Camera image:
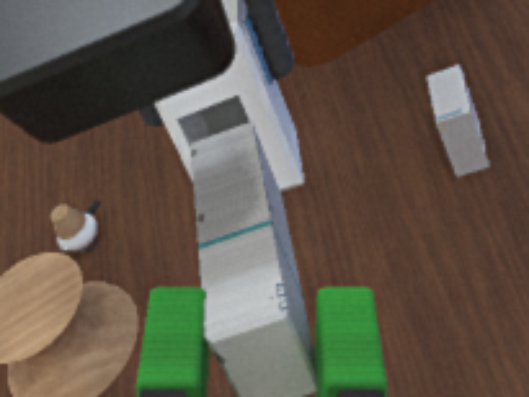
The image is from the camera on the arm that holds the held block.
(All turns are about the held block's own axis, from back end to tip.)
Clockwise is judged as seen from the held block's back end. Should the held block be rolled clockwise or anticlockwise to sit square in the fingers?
clockwise
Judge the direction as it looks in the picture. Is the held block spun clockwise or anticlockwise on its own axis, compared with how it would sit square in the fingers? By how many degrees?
19° anticlockwise
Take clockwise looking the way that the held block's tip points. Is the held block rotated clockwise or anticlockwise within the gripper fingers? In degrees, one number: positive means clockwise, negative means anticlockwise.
-19
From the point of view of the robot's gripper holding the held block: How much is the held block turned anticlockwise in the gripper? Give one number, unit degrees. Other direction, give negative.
19
